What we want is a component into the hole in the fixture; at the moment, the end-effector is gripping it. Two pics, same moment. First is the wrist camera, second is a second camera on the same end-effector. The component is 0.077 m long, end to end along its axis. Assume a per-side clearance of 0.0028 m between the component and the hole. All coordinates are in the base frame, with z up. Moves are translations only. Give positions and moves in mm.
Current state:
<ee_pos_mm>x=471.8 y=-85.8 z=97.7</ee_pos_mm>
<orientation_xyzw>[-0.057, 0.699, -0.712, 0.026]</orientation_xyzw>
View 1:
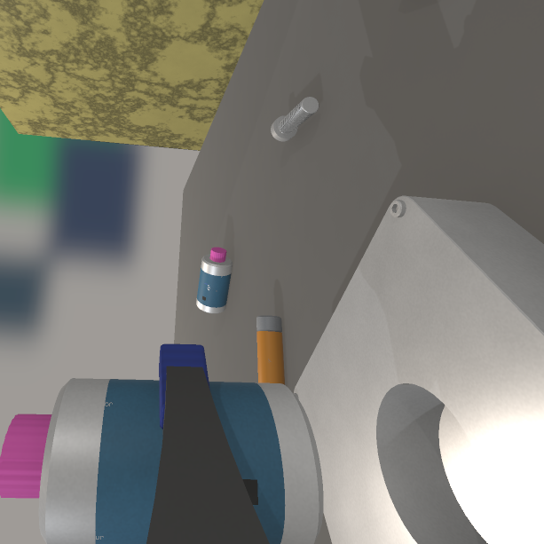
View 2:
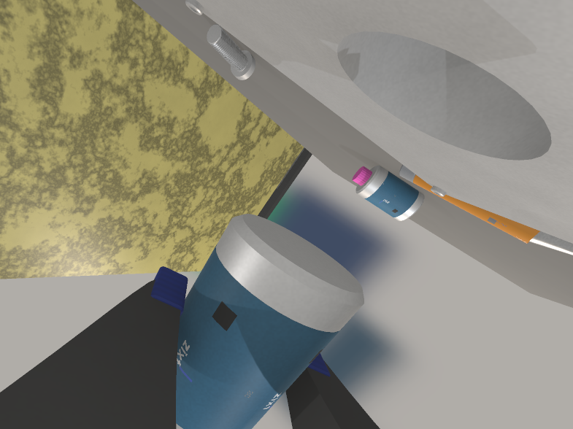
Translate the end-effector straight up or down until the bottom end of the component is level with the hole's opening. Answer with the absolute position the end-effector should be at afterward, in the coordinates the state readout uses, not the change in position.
x=471.8 y=-85.8 z=60.1
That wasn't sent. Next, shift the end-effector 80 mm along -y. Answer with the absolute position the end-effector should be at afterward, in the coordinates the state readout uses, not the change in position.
x=471.8 y=-165.8 z=97.7
